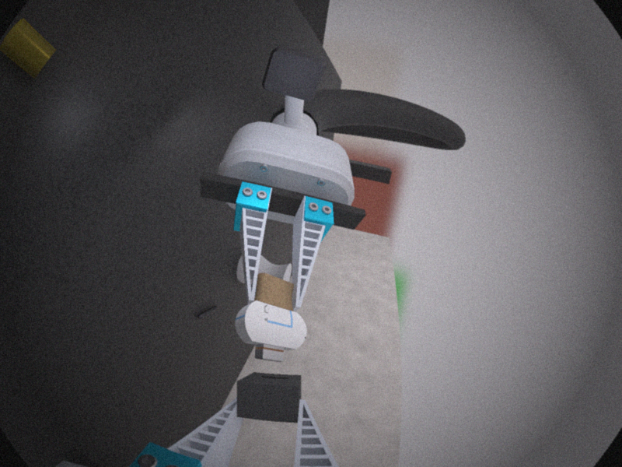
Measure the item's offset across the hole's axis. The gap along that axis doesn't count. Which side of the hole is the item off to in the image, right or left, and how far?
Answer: Left, 2.1 mm
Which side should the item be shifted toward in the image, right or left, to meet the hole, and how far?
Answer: Right, 2.1 mm
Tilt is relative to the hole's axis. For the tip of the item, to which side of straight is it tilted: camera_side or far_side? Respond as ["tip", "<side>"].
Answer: ["tip", "camera_side"]
